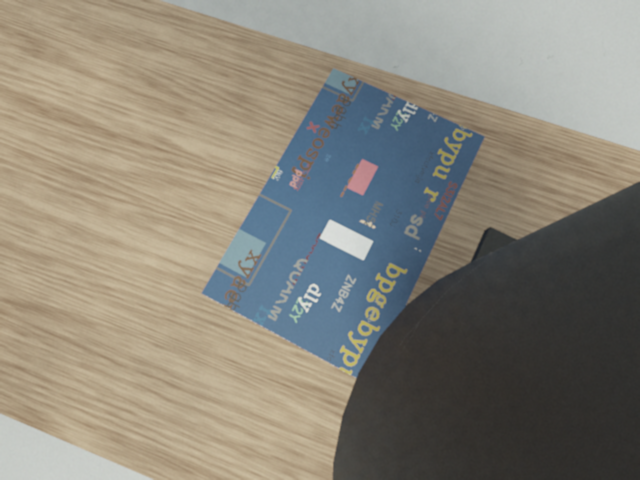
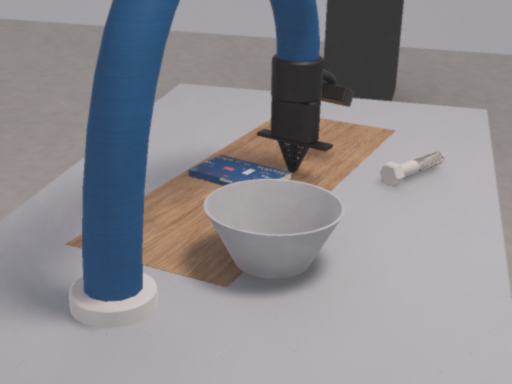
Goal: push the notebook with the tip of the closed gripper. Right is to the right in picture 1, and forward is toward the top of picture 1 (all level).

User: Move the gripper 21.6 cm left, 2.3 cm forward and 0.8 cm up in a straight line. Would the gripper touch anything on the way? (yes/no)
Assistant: yes
